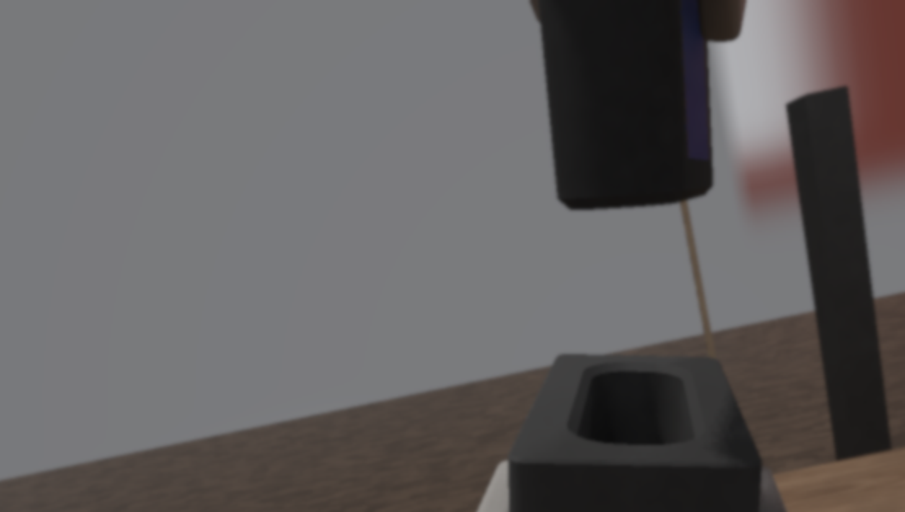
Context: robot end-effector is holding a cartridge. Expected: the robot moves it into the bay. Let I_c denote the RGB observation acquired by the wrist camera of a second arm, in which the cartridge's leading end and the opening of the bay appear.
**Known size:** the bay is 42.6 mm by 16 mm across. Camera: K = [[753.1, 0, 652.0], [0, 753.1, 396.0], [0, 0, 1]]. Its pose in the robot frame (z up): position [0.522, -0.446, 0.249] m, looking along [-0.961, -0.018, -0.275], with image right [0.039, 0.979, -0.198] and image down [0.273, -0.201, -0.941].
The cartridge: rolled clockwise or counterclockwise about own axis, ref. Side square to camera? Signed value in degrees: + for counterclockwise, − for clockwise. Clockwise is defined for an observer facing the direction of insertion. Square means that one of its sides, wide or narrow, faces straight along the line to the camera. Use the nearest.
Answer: -11
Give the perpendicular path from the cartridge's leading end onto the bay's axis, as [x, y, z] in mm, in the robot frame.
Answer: [-6.0, -0.6, 0.1]
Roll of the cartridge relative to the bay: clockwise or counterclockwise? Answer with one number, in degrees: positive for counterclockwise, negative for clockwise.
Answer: -11
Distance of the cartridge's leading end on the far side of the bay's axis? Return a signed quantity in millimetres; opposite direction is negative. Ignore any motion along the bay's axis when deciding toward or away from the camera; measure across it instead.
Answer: -6.0
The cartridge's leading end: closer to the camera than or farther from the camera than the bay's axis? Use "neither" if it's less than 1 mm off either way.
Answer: closer
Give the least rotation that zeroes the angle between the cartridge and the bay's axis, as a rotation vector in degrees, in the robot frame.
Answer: [-5, 0, 0]
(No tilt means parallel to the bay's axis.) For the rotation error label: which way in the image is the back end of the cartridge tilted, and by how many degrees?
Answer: Left, 5°
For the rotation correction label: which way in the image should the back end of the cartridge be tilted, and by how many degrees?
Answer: Right, 5°
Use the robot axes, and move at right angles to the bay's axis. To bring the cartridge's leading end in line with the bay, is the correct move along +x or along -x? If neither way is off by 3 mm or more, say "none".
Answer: -x
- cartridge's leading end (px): (646, 201)
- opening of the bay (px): (636, 395)
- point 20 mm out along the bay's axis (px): (639, 265)
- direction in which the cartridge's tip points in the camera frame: [0.07, 0.96, 0.28]
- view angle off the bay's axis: 74°
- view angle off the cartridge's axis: 88°
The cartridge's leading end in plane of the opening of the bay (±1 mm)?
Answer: no
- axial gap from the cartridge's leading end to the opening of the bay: 29.2 mm
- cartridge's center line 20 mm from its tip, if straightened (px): (650, 41)
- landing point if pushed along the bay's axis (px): (641, 407)
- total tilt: 5°
